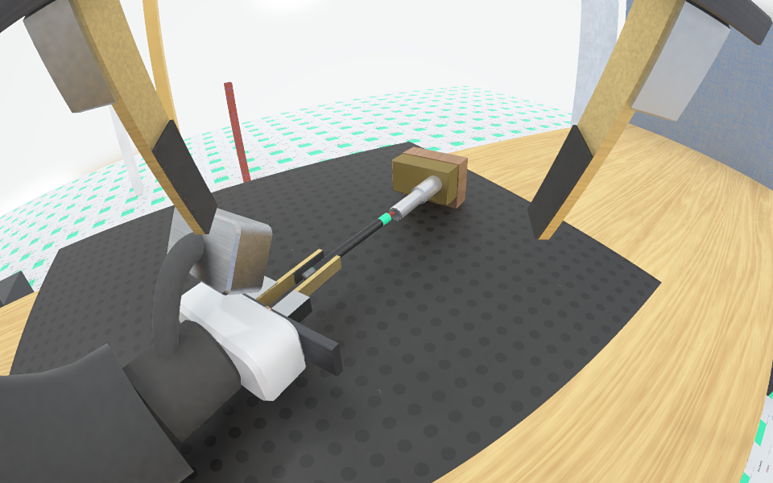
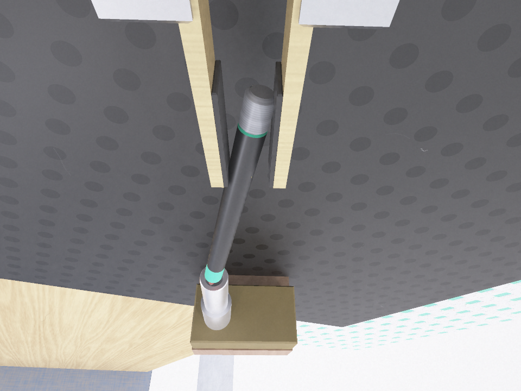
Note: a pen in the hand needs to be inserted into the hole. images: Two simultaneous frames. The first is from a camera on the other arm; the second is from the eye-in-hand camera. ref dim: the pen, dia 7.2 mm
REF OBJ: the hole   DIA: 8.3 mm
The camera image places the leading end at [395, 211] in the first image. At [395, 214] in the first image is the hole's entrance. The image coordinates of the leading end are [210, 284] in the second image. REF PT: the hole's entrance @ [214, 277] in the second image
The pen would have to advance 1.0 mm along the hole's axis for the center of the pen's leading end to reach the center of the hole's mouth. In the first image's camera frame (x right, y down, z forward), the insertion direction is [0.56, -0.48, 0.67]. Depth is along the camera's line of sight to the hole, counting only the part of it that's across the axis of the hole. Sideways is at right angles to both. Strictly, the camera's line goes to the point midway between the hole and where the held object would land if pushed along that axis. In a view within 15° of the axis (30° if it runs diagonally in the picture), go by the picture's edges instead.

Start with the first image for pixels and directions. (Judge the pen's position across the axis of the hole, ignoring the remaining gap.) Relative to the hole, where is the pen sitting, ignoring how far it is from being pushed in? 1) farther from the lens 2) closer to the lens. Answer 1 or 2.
2
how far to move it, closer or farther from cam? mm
farther, 3.5 mm
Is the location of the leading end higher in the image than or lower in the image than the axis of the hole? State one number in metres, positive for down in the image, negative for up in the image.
-0.0018
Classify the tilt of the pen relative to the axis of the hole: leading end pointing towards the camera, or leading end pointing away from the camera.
towards
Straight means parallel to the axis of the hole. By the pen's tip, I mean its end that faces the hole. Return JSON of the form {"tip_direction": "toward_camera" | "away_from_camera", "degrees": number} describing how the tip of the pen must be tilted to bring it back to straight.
{"tip_direction": "away_from_camera", "degrees": 10}
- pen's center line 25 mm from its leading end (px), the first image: [375, 226]
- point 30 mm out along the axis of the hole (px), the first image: [374, 230]
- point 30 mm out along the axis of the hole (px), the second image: [211, 249]
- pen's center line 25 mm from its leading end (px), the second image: [218, 257]
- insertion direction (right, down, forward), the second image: [-0.10, 0.56, 0.82]
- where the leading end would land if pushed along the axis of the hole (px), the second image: [210, 285]
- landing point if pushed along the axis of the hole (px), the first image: [396, 210]
